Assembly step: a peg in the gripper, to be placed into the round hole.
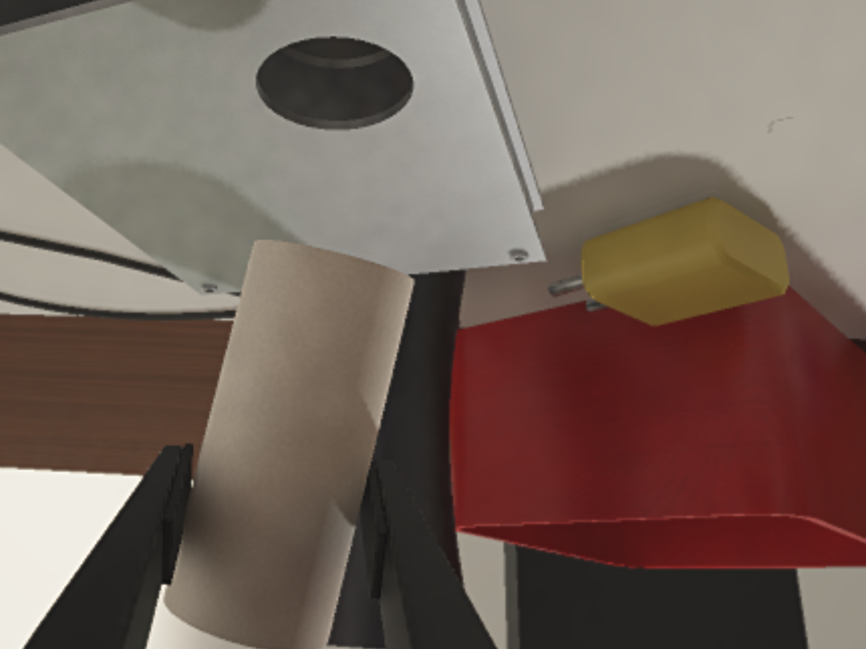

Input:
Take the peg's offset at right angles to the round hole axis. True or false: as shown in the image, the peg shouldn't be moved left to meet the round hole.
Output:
False

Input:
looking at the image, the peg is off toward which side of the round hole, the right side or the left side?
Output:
the right side

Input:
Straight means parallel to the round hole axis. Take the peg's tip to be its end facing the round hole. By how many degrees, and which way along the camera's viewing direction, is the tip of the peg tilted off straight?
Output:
16° toward the camera

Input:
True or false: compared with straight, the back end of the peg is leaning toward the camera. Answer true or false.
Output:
false

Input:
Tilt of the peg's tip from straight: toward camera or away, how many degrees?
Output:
Toward, 16°

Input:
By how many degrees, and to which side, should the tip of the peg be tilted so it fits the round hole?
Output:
11° to the left
